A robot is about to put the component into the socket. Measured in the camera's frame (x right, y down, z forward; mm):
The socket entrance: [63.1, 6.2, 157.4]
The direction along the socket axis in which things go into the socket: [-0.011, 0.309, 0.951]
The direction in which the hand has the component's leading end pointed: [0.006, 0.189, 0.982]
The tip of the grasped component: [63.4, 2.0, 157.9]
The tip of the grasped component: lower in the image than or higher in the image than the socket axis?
higher

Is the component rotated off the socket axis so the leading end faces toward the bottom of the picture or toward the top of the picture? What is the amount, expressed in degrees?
7° up

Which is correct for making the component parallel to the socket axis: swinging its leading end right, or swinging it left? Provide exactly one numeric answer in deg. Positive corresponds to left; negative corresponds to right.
1
